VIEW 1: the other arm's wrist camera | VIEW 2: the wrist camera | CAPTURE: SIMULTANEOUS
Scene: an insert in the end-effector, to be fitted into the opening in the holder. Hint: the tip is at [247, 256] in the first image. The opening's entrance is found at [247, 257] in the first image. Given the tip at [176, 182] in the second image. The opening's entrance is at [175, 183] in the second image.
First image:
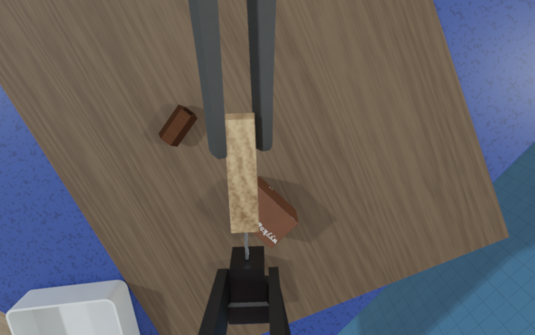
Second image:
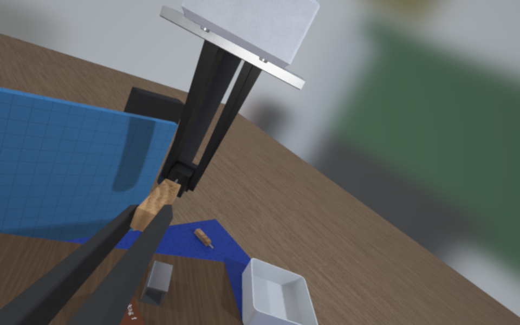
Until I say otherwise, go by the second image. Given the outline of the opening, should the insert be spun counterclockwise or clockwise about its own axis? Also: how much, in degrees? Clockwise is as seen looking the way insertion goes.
Can't tell exactly from this view: probably between 9° clockwise and 24° counterclockwise. A closer look or another angle would help.

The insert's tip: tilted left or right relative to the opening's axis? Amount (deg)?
0°

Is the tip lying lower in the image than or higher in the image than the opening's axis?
higher

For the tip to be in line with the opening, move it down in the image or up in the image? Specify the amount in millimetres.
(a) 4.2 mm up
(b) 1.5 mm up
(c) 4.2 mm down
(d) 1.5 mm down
d

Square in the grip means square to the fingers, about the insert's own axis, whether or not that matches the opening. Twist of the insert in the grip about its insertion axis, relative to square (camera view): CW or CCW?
CW
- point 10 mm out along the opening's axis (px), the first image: [246, 233]
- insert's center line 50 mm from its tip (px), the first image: [240, 126]
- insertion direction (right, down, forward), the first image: [0.03, 0.95, 0.32]
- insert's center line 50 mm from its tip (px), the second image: [146, 217]
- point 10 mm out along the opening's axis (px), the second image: [171, 189]
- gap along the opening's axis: 1.2 mm
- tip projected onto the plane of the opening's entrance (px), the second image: [176, 181]
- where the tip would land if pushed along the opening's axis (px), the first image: [247, 259]

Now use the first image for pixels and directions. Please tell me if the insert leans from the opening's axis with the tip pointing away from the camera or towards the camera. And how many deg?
0°
